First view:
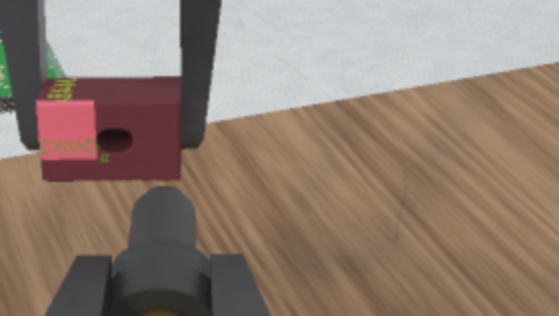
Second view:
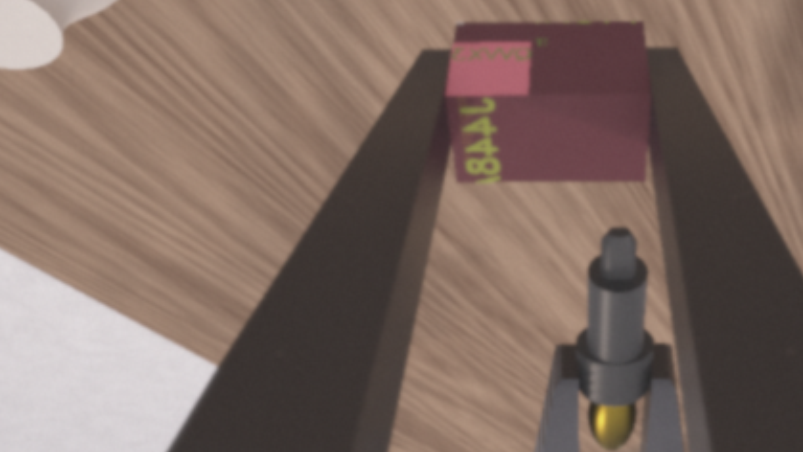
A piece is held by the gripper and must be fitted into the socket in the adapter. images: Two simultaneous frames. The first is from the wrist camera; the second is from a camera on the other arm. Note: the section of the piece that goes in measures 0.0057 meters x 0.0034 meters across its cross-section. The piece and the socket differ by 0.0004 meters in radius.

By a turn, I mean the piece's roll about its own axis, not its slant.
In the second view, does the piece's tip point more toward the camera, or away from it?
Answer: Toward
